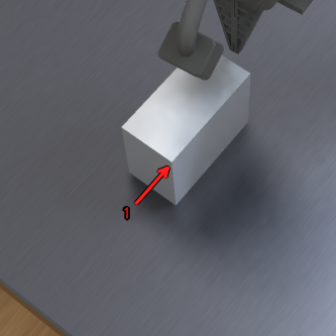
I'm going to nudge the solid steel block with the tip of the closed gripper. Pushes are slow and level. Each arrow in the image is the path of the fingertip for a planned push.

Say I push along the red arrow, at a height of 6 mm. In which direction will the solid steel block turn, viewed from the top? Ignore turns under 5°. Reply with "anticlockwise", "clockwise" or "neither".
neither
